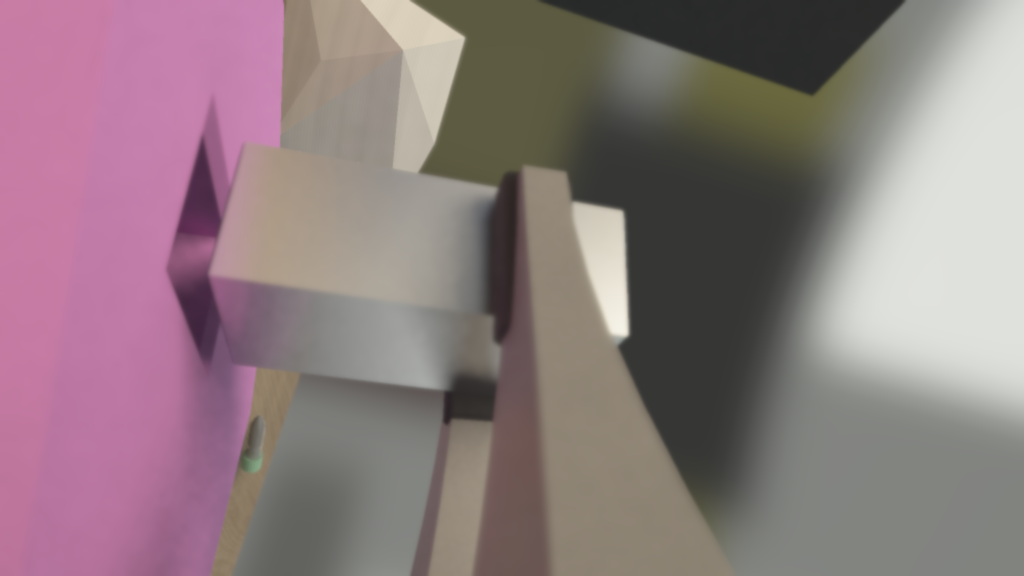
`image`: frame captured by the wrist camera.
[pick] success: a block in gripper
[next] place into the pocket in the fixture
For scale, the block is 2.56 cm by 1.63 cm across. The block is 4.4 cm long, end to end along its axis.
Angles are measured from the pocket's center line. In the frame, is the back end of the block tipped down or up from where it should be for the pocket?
down
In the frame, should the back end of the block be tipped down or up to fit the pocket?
up
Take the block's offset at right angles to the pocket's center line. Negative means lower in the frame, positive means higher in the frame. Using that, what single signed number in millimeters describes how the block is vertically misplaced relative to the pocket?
-1.2 mm
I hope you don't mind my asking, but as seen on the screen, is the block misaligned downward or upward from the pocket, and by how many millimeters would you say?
Downward, 1.2 mm
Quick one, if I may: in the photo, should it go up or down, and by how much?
Up, 1.2 mm
